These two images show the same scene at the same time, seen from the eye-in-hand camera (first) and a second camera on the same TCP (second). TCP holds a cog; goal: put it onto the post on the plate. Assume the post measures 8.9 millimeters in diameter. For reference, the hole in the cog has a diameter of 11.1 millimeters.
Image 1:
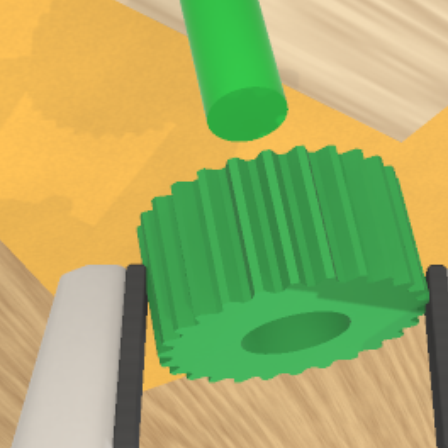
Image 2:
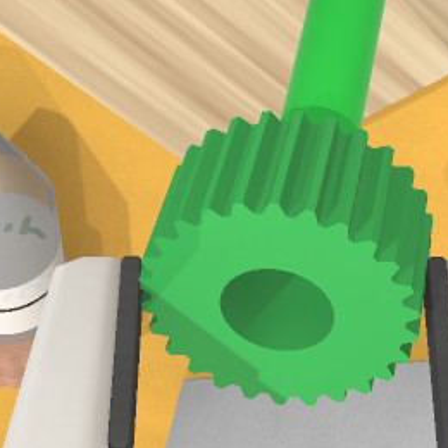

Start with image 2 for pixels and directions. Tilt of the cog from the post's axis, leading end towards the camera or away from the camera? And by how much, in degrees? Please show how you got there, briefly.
If it were straight, the cog would be seen about 55° from end-on
It's seen about 43° from end-on
Its tail end leans 55 - 43 = 12° towards the camera, so its leading end points away from the camera
So: 12° away
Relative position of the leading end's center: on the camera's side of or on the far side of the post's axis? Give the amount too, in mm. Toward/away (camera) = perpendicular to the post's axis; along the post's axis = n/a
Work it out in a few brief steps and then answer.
Image 2: leading end at [300, 216], post at [318, 132]
Image 1: leading end at [269, 210], post at [247, 114]
Let g be the gap along the axis, d the offset away from image 2's camera, and s the offset to the right in image 2
s ≈ -0.1 mm
In image 2 it looks 8.8 mm out along the axis: 0.78 g + 0.63 d = 8.8
In image 1 it looks 10.0 mm out along the axis: 0.77 g - 0.62 d - 0.16 s = 10.0
Solving: g = 12.1 mm, d = -1.0 mm
So: 1.0 mm to the camera's side
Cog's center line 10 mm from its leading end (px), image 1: [288, 299]
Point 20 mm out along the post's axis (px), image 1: [285, 266]
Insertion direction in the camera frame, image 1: [-0.23, -0.77, 0.60]
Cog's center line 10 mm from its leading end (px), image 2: [283, 284]
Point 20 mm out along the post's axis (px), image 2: [286, 285]
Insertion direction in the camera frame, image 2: [0.16, -0.77, 0.62]
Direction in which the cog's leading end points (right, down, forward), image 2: [0.15, -0.63, 0.76]
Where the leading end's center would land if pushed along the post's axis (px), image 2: [319, 126]
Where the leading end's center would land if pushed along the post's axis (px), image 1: [247, 121]
